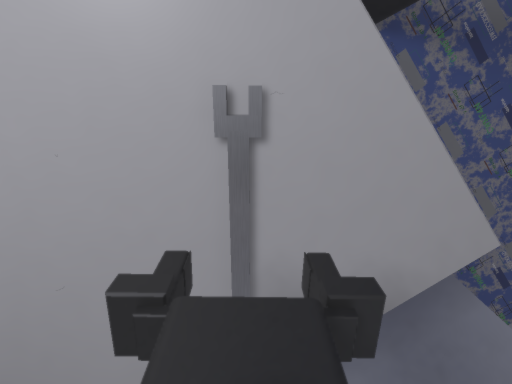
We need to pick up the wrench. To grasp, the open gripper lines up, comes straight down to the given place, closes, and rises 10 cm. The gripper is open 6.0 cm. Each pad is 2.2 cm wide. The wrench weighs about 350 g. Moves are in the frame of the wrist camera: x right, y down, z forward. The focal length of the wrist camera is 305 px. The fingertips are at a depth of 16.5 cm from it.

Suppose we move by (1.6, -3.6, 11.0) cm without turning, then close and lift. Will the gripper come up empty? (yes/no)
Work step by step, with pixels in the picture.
Open fingertips: (235, 197) and (301, 198)
Their height above the table: 0.4 cm
Way in: a finger hits the wrench at (229, 210).
Answer: yes

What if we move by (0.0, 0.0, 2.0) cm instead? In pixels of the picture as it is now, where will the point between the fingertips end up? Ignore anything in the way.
(248, 260)

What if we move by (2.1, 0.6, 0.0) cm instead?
(285, 280)
